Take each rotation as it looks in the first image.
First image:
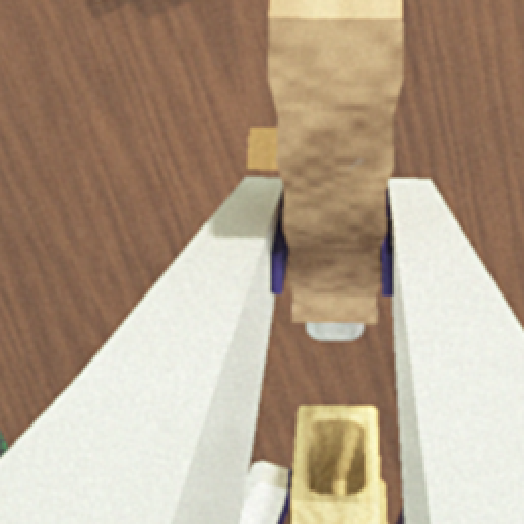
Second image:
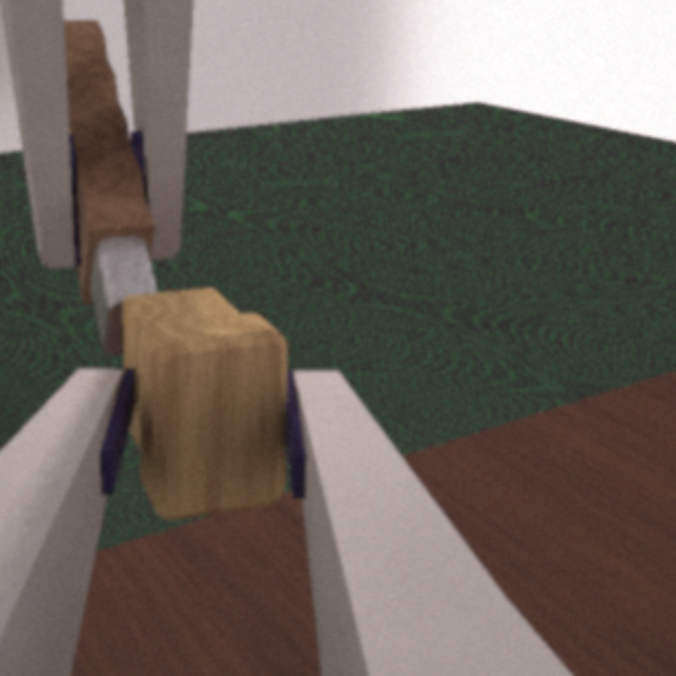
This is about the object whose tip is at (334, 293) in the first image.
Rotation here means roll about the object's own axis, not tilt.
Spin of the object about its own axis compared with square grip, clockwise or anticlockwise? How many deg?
Anticlockwise, 0.6 degrees
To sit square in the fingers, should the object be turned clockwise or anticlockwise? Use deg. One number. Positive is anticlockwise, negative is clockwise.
-0.6
